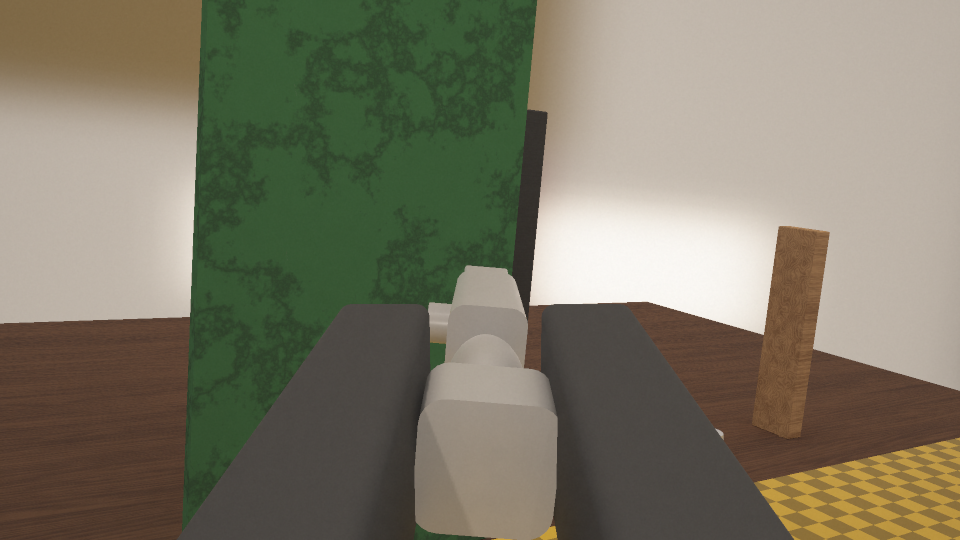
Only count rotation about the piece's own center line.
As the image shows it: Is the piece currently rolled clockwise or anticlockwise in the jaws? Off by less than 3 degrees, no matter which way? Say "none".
Clockwise
